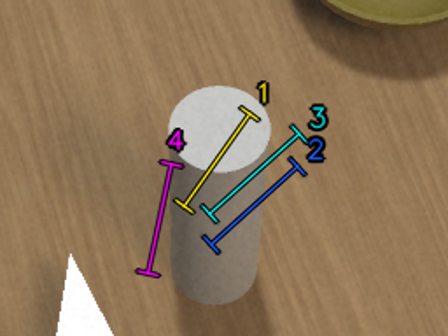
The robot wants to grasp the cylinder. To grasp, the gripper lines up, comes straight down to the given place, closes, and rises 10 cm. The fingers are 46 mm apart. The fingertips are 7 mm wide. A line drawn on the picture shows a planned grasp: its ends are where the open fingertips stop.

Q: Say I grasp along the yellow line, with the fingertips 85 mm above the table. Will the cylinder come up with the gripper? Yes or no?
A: Yes
